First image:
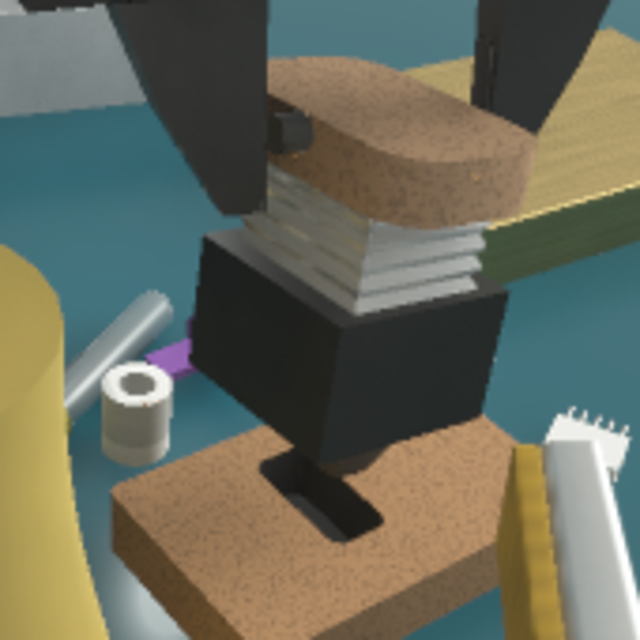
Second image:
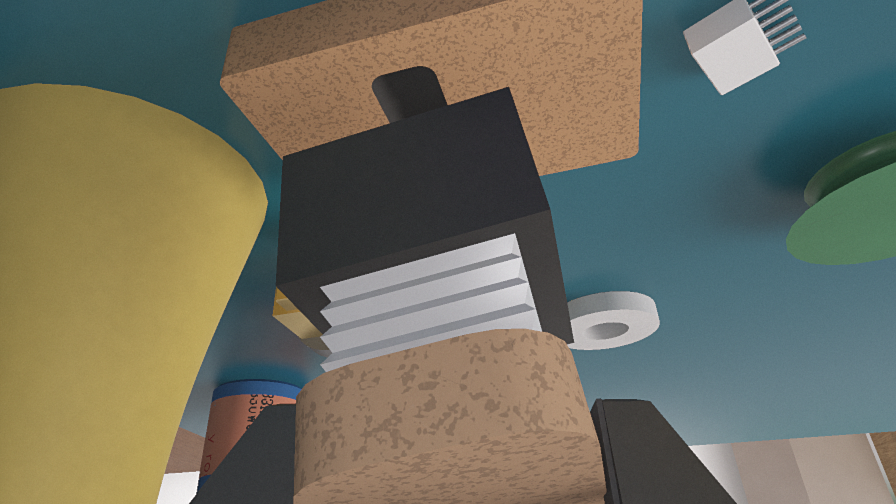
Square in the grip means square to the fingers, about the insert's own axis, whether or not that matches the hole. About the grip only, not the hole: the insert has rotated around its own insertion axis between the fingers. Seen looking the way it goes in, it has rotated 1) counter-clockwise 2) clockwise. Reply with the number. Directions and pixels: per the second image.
1
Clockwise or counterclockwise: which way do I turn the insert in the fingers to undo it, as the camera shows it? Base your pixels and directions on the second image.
clockwise
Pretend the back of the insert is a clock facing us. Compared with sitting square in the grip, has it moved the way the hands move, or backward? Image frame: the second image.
It has moved backward, 14°.
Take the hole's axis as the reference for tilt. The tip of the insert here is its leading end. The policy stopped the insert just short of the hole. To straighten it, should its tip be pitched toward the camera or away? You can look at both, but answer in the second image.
Its tip should be pitched toward the camera.
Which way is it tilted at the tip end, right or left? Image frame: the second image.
left
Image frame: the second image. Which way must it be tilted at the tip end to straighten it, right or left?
right
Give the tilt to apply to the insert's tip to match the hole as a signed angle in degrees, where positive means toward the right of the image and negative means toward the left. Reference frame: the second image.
+5°
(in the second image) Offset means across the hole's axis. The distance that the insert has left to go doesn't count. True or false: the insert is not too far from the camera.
True
